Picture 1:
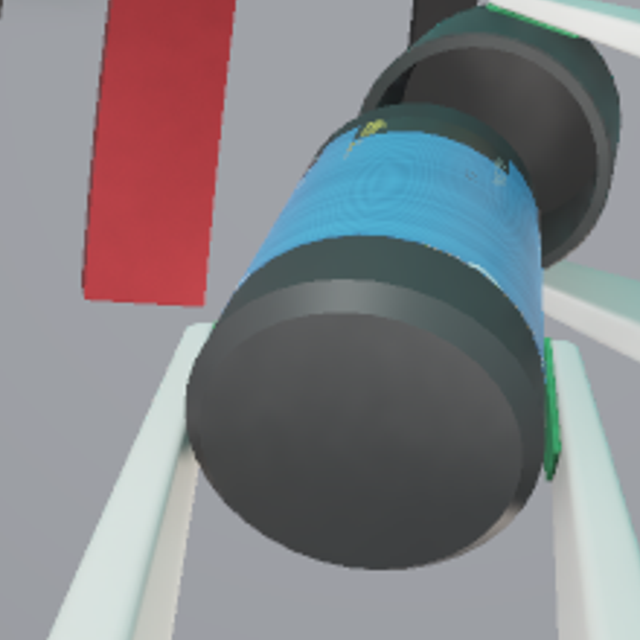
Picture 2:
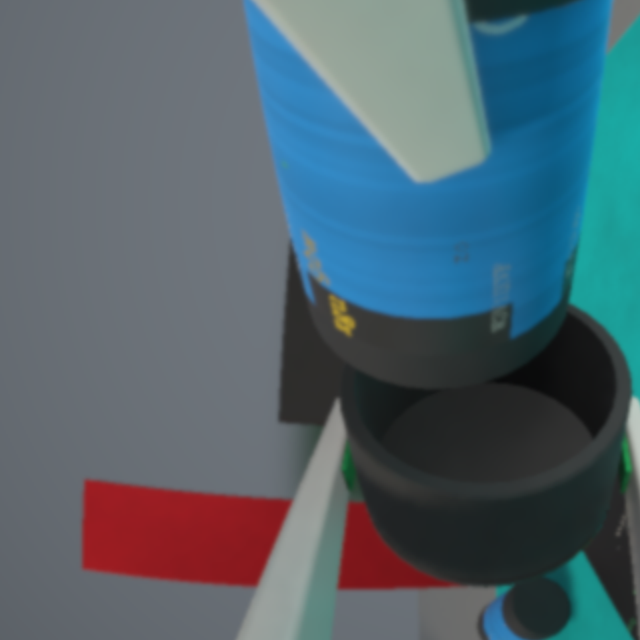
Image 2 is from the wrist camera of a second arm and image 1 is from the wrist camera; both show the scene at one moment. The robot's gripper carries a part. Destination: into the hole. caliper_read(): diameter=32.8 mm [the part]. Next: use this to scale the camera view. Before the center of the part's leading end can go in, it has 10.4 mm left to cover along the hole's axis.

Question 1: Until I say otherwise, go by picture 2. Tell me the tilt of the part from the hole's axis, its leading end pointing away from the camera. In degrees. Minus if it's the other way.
9
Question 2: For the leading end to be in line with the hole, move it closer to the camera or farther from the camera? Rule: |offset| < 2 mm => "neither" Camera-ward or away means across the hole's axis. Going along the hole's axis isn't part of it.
closer
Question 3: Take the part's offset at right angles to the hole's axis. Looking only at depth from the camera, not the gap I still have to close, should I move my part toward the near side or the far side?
Toward the near side.
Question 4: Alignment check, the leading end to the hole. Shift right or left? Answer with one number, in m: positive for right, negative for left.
0.005
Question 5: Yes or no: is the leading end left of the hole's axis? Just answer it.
yes
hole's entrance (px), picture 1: (479, 163)
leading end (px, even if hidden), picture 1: (419, 212)
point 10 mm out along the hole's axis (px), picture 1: (465, 187)
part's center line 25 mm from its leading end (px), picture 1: (397, 297)
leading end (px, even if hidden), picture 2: (439, 289)
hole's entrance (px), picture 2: (485, 374)
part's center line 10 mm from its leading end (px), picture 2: (436, 231)
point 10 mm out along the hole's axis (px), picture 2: (483, 317)
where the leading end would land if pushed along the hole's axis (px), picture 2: (443, 348)
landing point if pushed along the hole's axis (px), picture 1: (437, 186)
